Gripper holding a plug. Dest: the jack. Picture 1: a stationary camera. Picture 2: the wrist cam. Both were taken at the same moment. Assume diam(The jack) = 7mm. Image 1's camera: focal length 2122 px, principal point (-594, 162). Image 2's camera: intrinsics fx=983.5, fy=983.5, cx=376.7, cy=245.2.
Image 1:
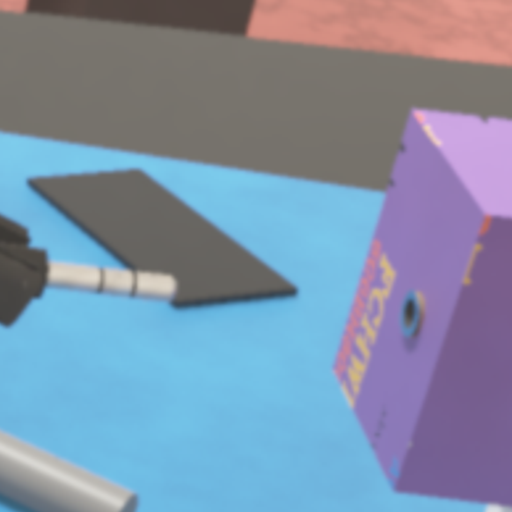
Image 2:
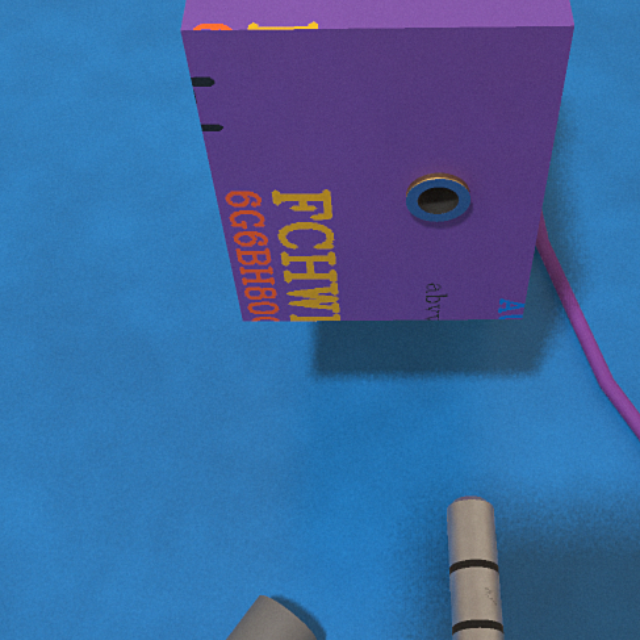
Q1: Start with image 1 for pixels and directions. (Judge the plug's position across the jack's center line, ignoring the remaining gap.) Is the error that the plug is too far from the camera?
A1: No
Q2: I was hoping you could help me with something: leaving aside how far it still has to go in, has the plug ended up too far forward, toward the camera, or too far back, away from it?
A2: forward
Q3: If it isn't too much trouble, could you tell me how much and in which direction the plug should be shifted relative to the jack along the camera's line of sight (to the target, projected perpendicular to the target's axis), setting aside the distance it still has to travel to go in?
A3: 2 mm away from the camera
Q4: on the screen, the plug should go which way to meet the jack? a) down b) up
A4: b
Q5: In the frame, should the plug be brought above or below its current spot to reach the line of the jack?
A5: Above
